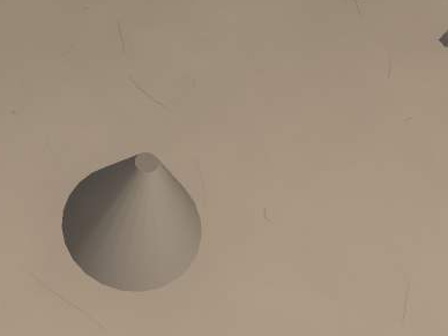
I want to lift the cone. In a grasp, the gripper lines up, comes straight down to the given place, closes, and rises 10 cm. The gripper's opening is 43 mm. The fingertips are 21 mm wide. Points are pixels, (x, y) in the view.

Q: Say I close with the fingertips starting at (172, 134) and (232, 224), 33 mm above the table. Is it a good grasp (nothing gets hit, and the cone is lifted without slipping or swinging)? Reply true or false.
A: false
